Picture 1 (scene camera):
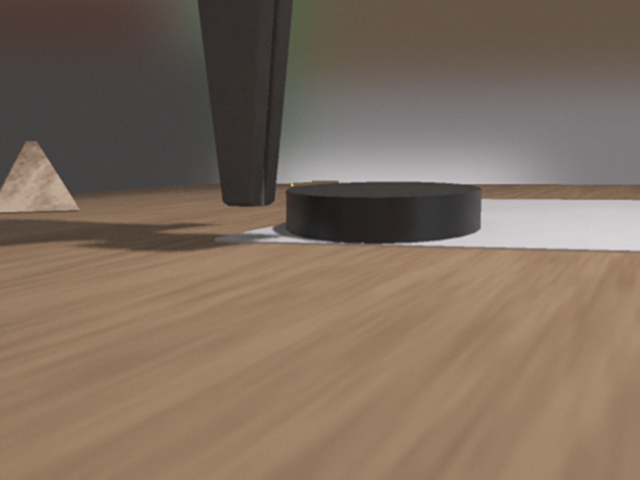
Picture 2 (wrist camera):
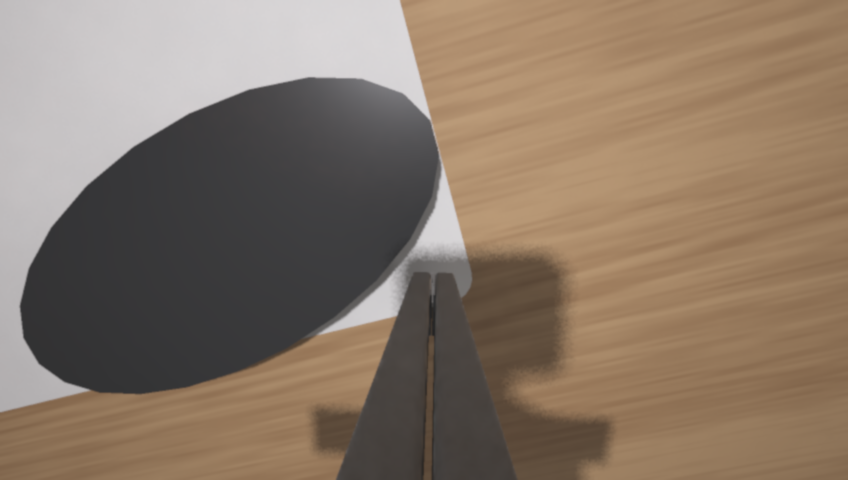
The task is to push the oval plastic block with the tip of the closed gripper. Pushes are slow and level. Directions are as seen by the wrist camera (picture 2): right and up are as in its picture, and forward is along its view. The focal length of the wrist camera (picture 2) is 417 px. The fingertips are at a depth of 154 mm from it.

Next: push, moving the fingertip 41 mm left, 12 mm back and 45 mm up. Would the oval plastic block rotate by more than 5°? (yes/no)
yes

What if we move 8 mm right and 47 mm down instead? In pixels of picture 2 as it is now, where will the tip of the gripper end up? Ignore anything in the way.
[453, 418]
